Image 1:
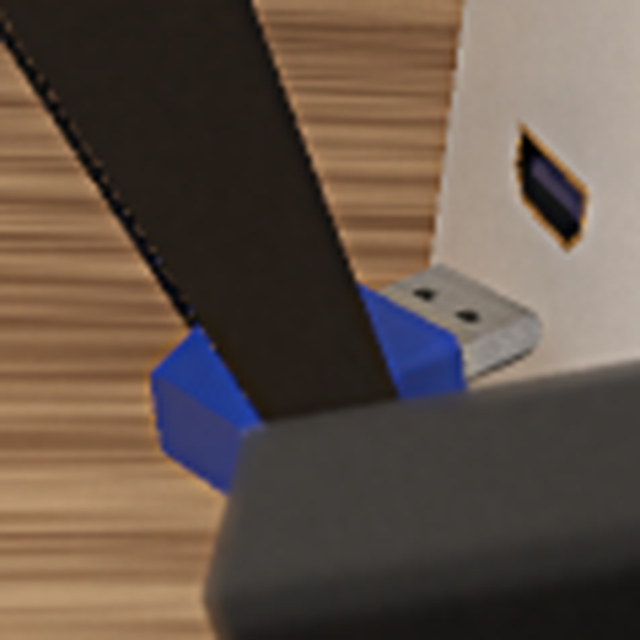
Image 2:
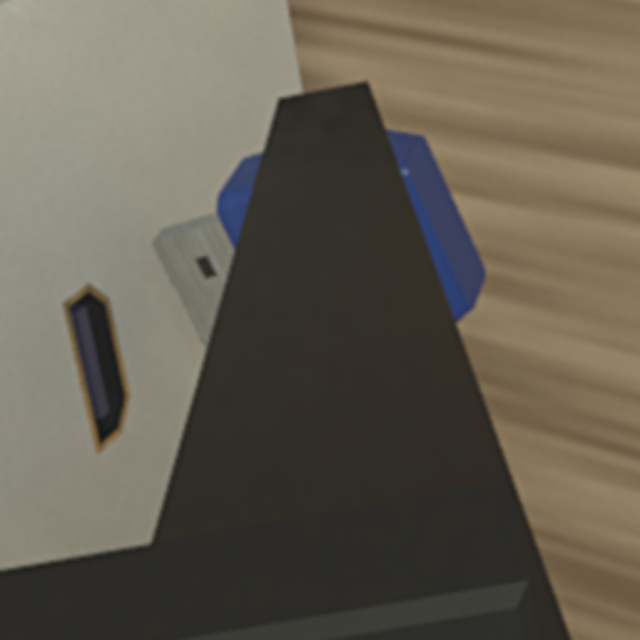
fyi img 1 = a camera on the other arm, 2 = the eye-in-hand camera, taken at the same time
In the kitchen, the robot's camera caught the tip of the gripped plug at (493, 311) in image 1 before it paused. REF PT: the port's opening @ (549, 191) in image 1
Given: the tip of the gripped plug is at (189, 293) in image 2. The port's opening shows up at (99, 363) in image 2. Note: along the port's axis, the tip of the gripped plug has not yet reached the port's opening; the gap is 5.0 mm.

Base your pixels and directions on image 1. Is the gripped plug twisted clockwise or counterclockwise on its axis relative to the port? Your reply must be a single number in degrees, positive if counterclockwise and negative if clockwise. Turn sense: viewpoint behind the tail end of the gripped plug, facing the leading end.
4
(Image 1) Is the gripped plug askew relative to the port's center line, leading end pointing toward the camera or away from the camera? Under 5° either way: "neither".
Away
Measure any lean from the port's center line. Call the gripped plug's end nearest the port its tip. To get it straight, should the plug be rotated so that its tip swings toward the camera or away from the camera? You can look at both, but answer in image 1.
Toward the camera
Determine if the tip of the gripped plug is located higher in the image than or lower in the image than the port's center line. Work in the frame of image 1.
Lower
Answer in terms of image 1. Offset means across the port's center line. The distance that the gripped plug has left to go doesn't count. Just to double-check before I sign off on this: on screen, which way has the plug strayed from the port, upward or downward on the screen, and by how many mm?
Downward, 9.5 mm
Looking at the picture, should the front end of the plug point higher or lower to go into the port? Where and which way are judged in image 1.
lower
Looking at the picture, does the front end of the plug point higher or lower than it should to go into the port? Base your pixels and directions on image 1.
higher
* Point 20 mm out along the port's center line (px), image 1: (318, 199)
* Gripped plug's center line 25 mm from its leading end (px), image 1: (226, 430)
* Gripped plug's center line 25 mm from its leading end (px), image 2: (425, 227)
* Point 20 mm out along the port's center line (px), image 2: (280, 391)
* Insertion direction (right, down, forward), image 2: [-0.84, -0.03, 0.54]
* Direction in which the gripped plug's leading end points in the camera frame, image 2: [-0.86, 0.29, 0.41]
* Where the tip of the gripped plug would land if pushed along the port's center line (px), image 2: (147, 288)
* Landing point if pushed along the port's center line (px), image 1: (549, 308)
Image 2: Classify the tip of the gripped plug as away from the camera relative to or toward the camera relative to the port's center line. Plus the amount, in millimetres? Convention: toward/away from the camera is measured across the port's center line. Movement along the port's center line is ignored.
Away, 5.8 mm
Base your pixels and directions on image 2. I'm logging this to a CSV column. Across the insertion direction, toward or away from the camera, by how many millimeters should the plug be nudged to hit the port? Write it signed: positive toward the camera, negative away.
5.8
